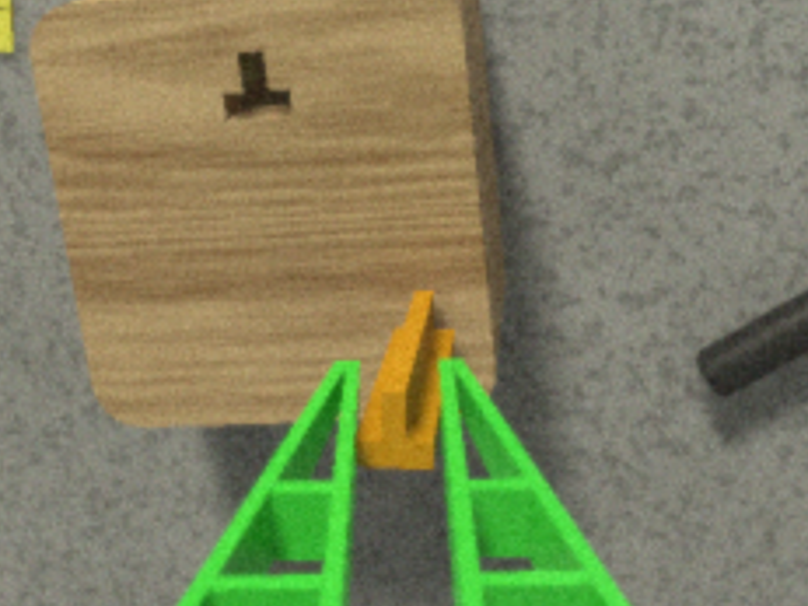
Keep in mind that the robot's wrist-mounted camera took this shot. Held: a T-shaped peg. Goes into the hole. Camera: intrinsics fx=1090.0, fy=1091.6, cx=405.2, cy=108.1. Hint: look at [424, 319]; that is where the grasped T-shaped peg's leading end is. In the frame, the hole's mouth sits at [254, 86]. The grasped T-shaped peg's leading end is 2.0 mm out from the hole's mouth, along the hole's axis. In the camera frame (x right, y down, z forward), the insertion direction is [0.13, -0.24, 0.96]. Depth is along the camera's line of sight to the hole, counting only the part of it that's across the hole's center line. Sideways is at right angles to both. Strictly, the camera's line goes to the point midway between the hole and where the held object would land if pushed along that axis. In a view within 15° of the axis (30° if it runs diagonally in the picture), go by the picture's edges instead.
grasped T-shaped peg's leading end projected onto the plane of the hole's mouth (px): [426, 313]
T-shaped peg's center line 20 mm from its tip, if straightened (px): [406, 387]

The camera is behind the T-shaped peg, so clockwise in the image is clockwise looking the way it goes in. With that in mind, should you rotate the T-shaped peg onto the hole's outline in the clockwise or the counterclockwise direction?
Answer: Rotate it in the counterclockwise direction.

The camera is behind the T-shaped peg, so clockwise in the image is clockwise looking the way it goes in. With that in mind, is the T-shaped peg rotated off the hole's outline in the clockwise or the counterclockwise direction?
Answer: It's rotated off in the clockwise direction.
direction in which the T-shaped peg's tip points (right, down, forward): [0.11, -0.12, 0.99]
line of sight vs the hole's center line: 20°
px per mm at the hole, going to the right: 7.2
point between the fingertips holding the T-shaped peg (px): [399, 375]

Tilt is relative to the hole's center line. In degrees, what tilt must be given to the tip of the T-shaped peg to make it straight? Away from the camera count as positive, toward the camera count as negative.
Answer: -6°

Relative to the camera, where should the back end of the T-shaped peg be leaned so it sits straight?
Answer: Away from the camera

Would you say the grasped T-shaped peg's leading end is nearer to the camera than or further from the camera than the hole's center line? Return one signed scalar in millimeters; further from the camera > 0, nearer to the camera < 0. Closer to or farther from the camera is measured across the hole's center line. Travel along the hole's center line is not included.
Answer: 16.8

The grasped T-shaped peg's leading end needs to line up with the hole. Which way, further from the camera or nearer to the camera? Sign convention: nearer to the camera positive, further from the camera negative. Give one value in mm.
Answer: 16.8
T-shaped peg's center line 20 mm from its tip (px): [410, 370]

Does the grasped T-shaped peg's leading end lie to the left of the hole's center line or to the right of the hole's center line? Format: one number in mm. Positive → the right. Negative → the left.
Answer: 37.3

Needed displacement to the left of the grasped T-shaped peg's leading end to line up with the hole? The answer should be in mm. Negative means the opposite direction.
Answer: 37.3
